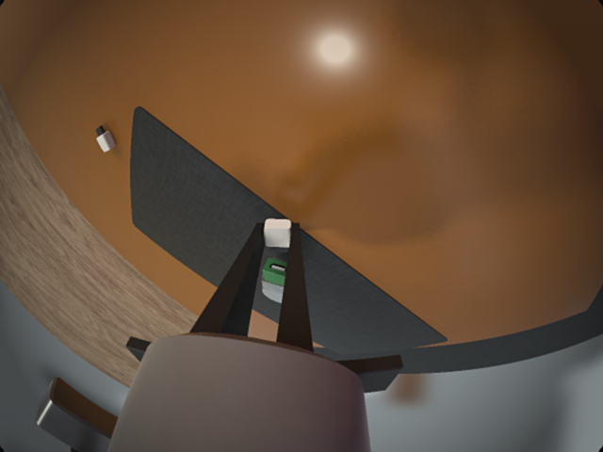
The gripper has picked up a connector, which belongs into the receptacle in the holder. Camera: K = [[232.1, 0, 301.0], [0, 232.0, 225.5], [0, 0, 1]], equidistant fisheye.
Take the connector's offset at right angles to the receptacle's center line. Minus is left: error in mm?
2.0 mm
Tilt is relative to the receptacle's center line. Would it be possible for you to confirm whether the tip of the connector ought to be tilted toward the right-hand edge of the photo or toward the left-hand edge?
It ought to be tilted toward the right-hand edge.
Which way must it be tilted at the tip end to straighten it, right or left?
right
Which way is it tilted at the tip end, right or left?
left
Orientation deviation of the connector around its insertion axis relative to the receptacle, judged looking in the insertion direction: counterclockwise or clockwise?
counterclockwise
